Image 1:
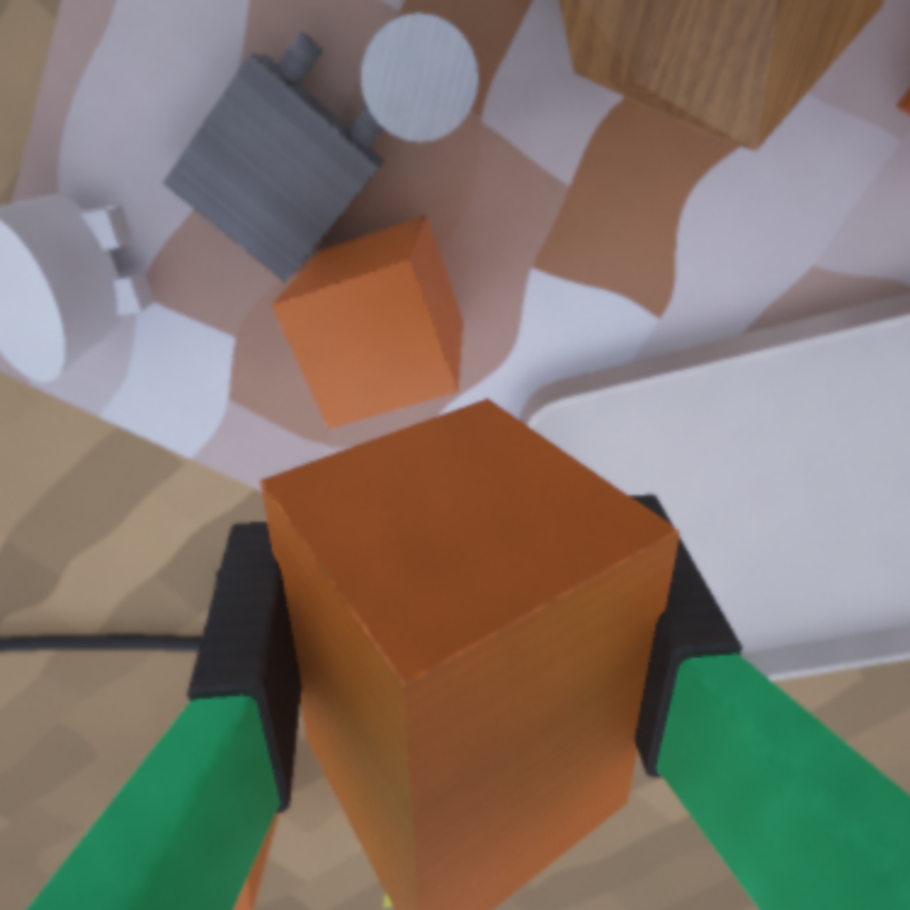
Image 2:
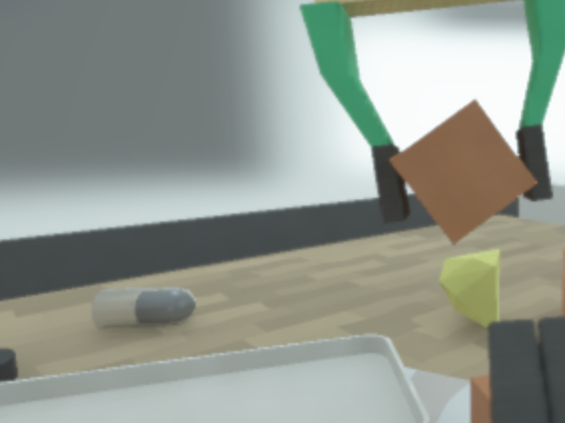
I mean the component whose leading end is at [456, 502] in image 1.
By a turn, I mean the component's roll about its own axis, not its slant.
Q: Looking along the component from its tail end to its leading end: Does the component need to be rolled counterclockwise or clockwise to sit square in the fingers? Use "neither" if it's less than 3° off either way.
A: counterclockwise
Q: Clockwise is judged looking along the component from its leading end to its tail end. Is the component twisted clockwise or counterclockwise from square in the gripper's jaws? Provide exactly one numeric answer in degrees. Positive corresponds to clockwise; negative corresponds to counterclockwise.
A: -28
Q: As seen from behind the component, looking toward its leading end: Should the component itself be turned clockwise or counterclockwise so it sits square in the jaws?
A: counterclockwise
